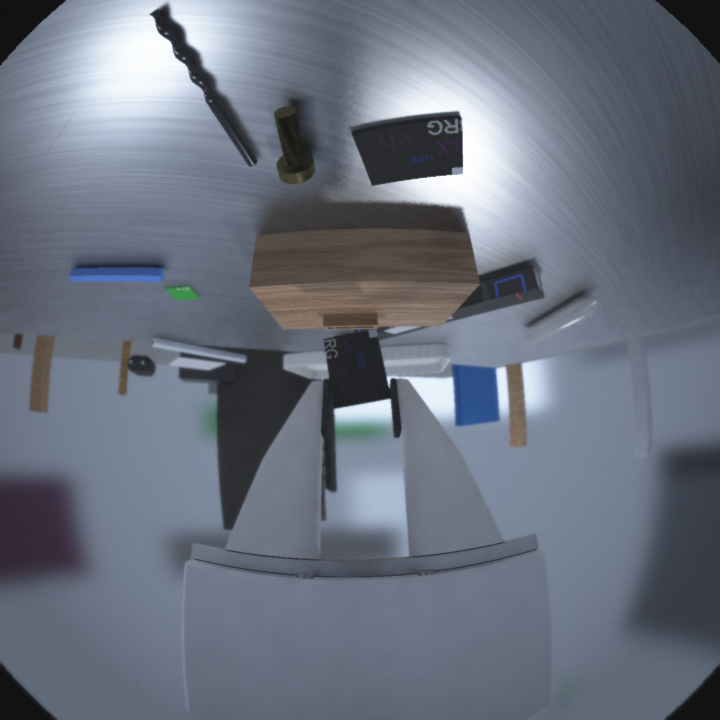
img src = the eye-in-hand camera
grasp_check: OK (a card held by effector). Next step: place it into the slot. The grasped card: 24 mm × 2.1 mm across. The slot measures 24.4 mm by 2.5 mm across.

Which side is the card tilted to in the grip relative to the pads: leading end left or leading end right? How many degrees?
9° left
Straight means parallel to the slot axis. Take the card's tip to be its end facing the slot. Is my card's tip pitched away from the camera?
Yes.
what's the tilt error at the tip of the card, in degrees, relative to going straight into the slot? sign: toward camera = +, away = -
-9°
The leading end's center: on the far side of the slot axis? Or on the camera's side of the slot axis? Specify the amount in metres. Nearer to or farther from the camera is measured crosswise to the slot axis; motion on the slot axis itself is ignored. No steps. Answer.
0.020 m to the camera's side
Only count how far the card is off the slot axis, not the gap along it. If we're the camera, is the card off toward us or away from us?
toward us
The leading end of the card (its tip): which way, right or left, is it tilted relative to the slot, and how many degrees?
Left, 8°
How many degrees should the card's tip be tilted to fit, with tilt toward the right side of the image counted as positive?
8°
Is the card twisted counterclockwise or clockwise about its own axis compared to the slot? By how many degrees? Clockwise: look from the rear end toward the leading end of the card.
1° counterclockwise
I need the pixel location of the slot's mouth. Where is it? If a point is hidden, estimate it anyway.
(350, 327)
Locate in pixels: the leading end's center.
(349, 334)
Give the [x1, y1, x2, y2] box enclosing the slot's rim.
[327, 326, 373, 328]
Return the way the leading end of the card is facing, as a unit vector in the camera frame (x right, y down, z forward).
[-0.18, -0.93, 0.32]
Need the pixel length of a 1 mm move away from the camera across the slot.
0.6
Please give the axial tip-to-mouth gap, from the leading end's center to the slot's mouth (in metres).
0.009
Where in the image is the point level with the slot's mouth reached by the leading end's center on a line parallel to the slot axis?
(349, 314)
